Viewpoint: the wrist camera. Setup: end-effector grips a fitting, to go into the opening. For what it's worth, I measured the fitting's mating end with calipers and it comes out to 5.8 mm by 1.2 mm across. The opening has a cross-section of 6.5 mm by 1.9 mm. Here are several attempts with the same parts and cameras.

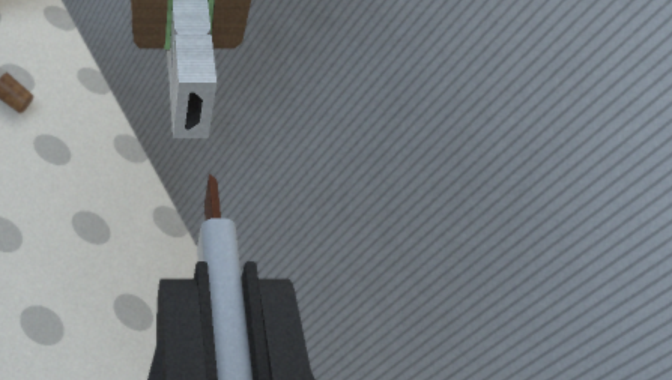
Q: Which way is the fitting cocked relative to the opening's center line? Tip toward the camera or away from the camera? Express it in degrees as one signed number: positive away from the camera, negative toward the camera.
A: 0.0
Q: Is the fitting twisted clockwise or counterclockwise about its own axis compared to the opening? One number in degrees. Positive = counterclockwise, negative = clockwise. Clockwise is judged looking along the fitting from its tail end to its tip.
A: 0.0
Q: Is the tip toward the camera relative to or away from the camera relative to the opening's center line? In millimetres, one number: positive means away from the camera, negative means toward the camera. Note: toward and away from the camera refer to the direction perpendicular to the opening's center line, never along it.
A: 3.0
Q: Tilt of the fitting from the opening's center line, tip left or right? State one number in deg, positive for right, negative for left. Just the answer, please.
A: 0.0
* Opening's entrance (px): (194, 111)
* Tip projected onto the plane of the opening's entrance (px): (204, 127)

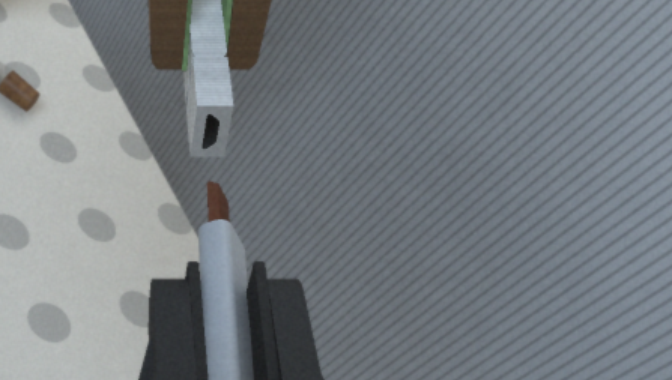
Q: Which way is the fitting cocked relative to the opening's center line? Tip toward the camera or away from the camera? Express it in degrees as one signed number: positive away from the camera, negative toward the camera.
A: 4.8
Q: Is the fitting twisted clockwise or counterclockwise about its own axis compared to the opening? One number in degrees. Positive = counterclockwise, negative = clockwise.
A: 27.7
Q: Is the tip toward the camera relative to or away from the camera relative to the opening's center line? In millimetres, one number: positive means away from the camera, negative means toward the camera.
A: -1.2
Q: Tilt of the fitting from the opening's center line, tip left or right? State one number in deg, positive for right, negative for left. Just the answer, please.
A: 2.0
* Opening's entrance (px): (211, 132)
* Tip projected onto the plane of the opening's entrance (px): (212, 125)

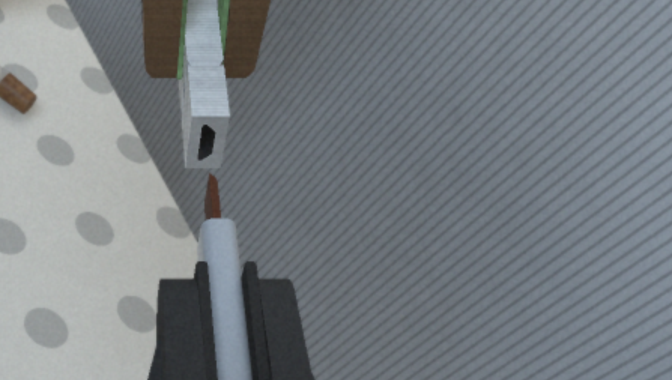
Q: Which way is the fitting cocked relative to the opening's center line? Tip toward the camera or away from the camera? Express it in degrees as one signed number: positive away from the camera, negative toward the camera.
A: 0.0
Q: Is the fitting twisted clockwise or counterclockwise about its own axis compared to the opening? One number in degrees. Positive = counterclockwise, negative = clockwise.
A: 0.0
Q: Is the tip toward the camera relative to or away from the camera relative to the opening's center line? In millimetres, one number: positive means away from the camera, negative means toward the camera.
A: 0.0
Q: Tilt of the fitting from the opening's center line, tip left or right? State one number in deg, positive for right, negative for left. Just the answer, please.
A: 0.0
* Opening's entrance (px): (206, 142)
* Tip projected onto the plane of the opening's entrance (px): (206, 142)

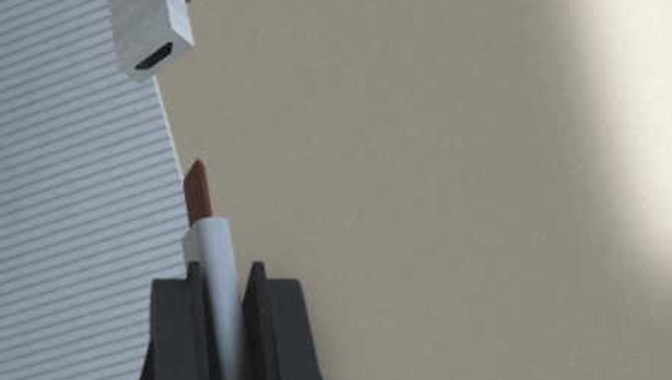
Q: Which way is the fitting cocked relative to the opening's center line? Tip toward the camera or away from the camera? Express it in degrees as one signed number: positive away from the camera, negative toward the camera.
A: -8.7
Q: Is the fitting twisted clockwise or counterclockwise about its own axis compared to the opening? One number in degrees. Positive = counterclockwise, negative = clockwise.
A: 34.2
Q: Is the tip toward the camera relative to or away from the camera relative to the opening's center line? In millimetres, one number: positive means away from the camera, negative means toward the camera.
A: -1.4
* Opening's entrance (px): (155, 57)
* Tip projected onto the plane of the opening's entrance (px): (171, 46)

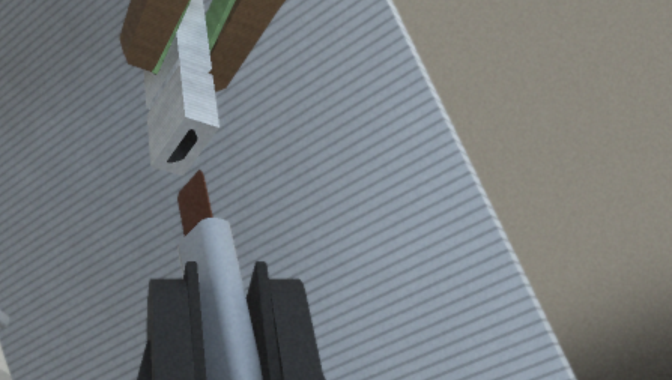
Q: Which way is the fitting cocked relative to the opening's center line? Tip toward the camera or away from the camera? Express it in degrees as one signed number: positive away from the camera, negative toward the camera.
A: -3.8
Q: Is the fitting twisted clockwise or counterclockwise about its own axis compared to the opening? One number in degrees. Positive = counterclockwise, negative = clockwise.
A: -3.6
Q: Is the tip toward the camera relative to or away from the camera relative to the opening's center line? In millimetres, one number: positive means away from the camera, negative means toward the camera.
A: 1.5
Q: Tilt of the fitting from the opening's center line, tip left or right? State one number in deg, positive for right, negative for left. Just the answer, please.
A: -4.4
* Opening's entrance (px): (184, 147)
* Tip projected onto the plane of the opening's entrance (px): (189, 155)

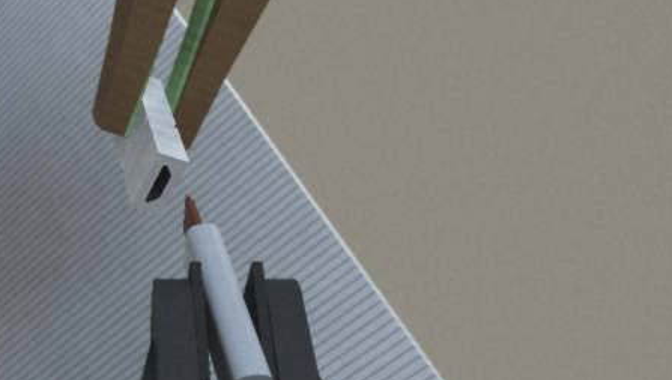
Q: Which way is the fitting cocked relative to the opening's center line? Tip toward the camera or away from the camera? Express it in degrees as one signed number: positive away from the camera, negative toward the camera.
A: 0.0
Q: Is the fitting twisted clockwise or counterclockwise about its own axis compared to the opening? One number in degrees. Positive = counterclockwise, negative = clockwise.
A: 22.9
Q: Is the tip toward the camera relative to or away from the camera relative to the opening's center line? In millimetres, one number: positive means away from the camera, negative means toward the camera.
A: -2.8
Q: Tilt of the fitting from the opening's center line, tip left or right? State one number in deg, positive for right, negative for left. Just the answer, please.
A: 0.0
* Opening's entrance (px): (159, 185)
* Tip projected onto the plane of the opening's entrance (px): (172, 163)

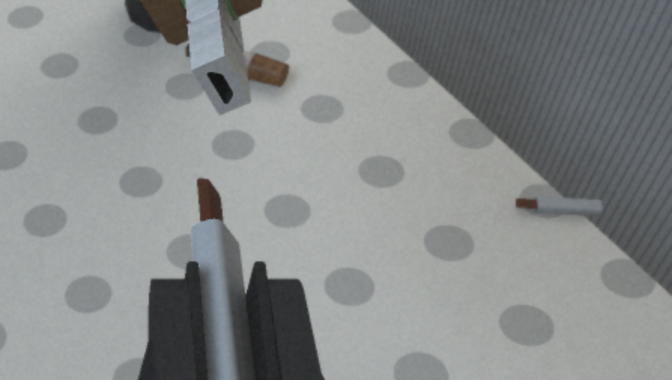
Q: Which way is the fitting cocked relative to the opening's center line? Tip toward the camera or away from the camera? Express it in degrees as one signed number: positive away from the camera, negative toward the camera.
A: 1.1
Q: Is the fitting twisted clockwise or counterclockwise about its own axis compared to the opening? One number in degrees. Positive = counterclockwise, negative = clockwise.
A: 1.4
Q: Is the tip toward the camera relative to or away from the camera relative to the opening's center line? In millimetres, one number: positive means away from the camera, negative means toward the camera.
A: 0.0
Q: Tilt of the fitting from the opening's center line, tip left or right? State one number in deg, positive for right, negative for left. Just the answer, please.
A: -0.3
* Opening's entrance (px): (221, 86)
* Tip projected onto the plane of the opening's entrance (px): (201, 89)

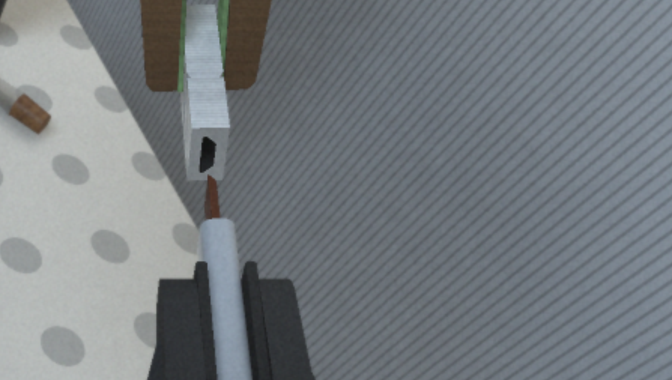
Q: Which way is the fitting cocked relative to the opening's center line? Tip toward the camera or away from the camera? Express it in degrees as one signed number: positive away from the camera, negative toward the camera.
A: 0.0
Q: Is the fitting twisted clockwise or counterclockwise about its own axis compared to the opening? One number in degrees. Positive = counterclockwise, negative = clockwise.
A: 0.0
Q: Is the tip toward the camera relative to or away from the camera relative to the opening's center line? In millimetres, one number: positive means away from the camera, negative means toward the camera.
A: 0.1
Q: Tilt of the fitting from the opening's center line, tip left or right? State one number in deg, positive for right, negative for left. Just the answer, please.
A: -0.1
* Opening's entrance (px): (207, 154)
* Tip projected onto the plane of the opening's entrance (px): (207, 155)
